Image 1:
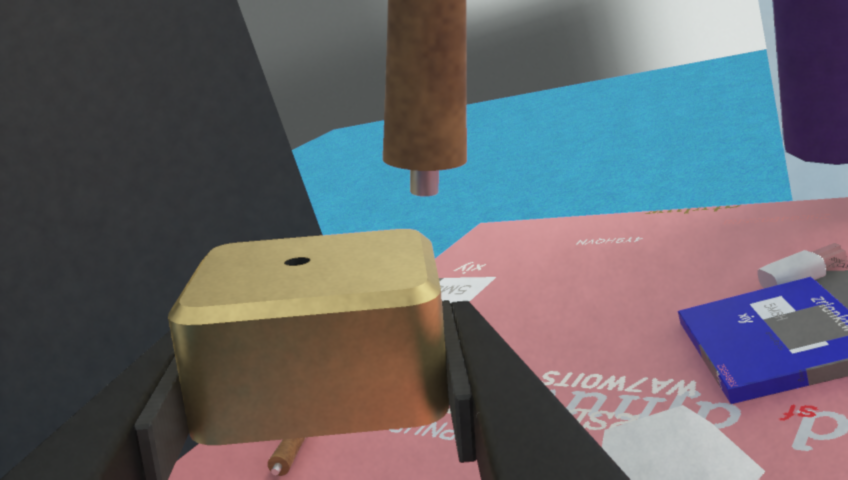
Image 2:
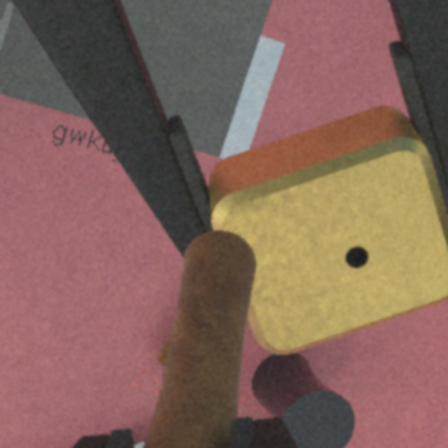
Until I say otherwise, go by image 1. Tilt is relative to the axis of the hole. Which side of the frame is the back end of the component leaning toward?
Right

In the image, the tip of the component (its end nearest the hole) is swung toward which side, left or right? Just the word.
left

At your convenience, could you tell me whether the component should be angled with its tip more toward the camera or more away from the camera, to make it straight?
Toward

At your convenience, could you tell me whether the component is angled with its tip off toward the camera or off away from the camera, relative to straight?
Away

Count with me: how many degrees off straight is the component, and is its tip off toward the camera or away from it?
3 degrees, away from the camera.

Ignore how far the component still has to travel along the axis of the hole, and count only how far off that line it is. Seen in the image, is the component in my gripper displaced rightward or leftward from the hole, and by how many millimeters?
Rightward, 19.8 mm

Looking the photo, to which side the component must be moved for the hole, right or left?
Left

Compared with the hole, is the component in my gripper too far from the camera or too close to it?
It's too close to the camera.

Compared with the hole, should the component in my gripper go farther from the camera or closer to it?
It should go farther from the camera.

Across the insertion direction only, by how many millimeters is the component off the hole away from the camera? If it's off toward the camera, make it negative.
-15.5 mm
